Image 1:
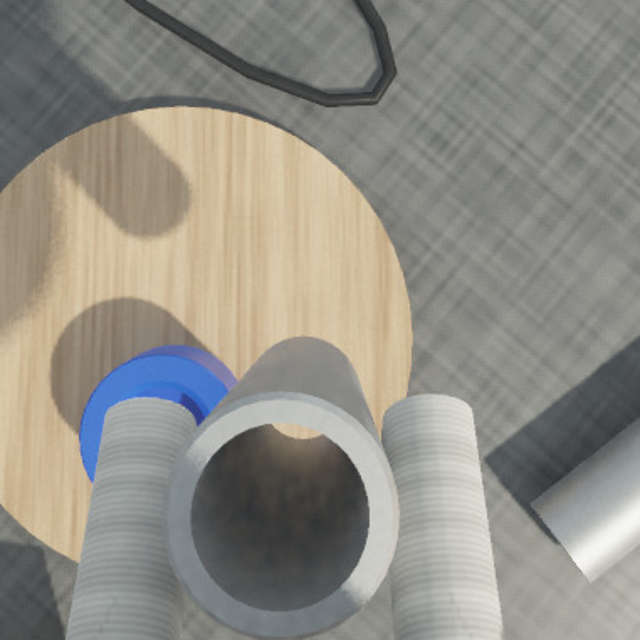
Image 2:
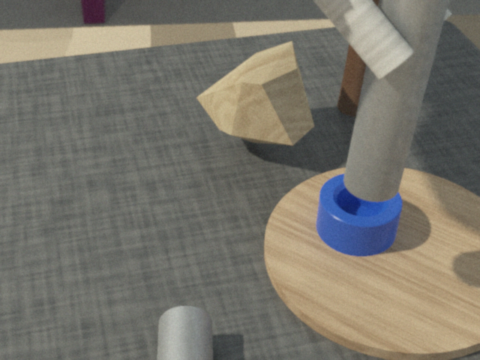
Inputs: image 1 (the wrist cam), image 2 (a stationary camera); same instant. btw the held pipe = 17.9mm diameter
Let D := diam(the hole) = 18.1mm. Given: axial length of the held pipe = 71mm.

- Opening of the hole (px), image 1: (159, 436)
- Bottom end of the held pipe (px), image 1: (303, 394)
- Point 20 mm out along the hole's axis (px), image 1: (137, 462)
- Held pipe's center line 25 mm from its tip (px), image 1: (298, 419)
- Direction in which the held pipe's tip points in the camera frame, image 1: [0.01, 0.16, 0.99]
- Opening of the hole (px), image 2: (361, 197)
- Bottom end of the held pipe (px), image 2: (371, 183)
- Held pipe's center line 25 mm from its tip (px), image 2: (385, 120)
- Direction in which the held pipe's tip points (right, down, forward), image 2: [-0.07, 0.76, 0.65]
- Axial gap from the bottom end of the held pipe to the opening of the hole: 33.6 mm
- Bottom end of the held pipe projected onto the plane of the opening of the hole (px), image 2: (358, 256)
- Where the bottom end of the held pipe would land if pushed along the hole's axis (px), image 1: (307, 365)
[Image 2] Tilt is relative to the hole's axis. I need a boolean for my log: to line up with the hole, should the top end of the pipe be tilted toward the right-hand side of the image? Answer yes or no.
no
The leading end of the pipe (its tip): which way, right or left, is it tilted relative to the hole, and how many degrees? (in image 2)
Left, 2°
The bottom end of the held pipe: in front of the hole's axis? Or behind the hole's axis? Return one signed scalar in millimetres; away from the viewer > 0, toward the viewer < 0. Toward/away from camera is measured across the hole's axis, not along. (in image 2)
-31.7
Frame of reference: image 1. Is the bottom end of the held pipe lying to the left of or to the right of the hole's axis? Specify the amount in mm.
28.7 mm right
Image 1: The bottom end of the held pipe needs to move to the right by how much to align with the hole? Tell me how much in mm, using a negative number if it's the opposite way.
-28.7
